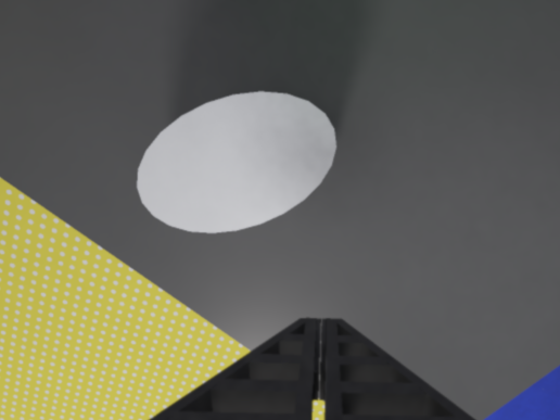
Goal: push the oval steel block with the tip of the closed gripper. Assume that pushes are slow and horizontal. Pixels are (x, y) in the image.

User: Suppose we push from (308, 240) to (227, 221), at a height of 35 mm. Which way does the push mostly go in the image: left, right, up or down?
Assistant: left

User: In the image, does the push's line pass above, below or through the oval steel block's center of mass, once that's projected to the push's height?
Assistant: Below it

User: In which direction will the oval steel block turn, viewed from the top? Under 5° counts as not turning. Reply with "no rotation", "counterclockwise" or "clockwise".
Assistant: clockwise
